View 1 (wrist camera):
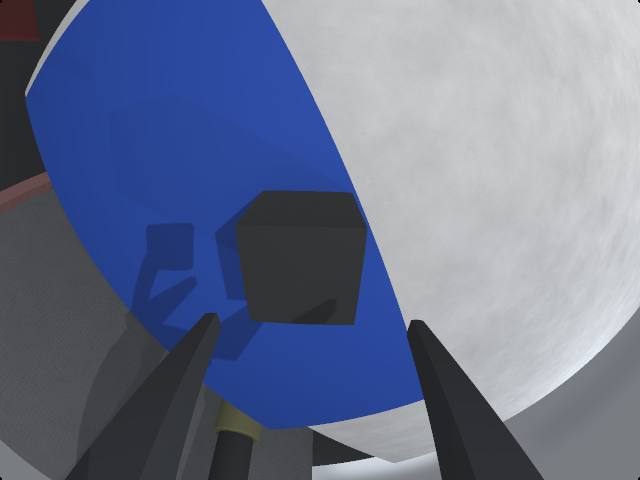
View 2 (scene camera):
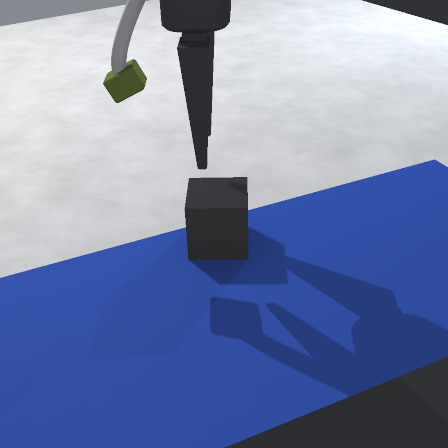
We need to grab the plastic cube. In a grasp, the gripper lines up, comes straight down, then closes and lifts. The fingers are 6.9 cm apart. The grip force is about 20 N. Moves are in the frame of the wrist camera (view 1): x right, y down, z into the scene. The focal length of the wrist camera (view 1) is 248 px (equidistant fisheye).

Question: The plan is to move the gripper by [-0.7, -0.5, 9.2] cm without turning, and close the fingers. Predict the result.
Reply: It's held firmly, and lifts cleanly.

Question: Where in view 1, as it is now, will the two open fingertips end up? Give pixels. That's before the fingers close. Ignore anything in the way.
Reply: [259, 273] and [355, 276]

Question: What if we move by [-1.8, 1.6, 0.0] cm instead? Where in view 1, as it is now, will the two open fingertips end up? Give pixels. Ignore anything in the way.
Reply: [183, 351] and [359, 367]

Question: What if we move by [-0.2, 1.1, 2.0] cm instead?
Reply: [234, 328] and [388, 334]

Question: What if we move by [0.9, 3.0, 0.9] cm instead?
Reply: [254, 379] and [414, 379]

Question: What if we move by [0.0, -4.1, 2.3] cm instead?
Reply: [237, 213] and [393, 218]
